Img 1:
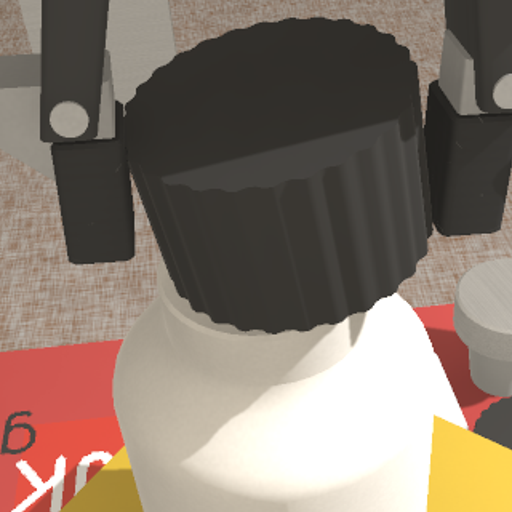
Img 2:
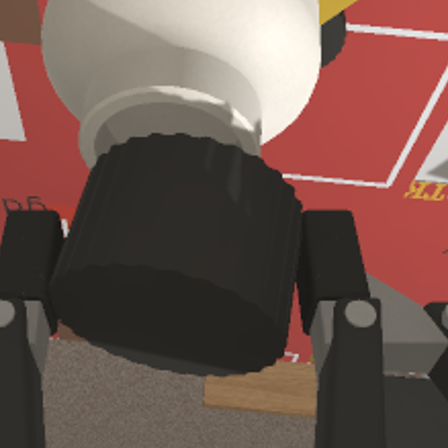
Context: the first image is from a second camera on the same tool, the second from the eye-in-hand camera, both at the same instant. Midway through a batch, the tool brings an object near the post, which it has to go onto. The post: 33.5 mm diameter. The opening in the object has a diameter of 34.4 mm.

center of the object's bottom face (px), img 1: (297, 235)
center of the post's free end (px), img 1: (261, 262)
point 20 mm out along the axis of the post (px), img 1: (251, 156)
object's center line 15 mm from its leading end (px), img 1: (278, 153)
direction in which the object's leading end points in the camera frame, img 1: [0.21, 0.70, 0.68]
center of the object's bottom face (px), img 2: (194, 207)
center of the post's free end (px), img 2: (168, 156)
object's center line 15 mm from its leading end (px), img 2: (176, 278)
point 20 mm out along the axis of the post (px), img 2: (157, 248)
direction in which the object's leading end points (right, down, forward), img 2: [0.21, -0.83, 0.52]
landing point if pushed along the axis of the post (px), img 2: (197, 172)
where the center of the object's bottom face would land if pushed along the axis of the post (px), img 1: (299, 275)

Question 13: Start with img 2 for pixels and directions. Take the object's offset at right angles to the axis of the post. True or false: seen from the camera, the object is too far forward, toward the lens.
False

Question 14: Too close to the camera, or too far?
Too far.

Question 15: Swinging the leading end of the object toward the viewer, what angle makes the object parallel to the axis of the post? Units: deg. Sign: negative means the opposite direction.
-1

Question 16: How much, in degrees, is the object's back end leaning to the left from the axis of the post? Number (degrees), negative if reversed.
7

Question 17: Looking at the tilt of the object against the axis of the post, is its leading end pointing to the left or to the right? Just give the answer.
right

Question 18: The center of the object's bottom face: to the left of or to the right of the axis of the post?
right

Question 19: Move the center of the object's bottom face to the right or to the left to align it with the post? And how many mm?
6 mm left

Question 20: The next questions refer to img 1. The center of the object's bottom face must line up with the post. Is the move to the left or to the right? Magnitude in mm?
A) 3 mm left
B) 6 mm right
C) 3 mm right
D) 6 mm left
D

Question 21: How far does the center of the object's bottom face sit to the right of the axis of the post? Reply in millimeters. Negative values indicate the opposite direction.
6
